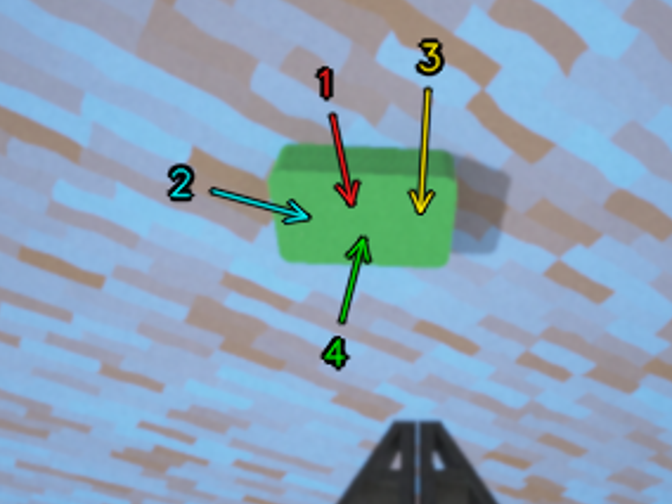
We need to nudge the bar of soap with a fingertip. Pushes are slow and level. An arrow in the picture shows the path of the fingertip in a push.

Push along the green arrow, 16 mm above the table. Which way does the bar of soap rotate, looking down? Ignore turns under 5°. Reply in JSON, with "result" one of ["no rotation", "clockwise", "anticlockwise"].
{"result": "no rotation"}
